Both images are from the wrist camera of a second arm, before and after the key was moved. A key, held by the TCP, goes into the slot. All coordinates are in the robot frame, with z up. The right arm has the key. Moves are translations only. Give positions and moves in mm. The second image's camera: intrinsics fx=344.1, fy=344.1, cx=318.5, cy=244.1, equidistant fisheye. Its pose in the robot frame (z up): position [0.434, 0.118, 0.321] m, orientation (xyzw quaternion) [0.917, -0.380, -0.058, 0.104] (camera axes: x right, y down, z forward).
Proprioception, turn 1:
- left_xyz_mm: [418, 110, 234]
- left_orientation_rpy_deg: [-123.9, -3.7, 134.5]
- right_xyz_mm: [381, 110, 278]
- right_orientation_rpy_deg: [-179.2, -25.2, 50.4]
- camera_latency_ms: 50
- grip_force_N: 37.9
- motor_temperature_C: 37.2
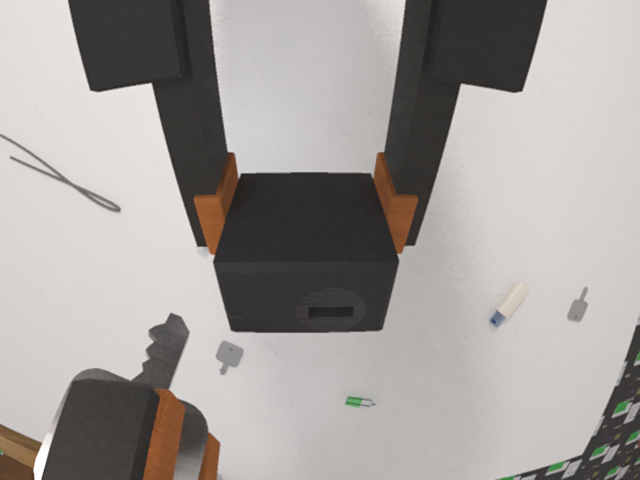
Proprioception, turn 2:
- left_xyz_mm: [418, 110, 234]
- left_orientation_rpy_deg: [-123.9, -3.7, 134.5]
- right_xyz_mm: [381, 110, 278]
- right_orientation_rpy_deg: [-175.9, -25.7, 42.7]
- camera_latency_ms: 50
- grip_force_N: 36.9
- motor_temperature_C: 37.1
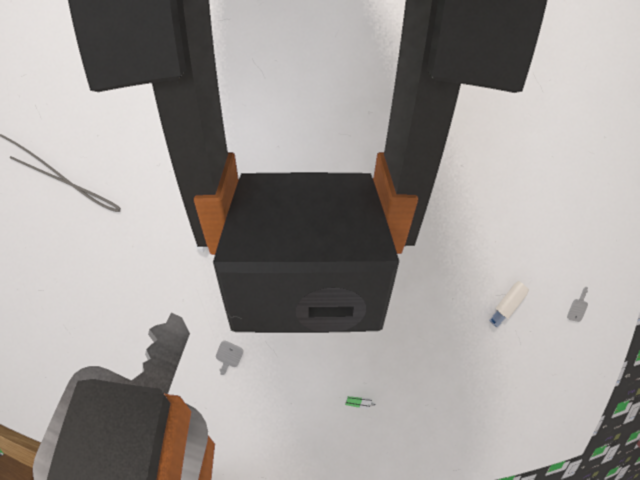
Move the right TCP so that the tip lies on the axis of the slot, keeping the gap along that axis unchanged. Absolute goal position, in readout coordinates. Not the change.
[406, 87, 277]
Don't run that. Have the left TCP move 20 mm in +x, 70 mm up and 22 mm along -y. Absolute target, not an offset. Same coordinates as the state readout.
[438, 88, 304]
